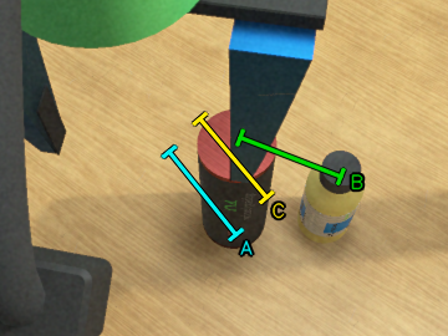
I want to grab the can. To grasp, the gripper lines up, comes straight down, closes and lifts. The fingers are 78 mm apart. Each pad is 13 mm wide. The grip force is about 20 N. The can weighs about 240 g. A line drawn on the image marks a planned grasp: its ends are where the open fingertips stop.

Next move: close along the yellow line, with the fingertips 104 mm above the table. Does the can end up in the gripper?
Yes.
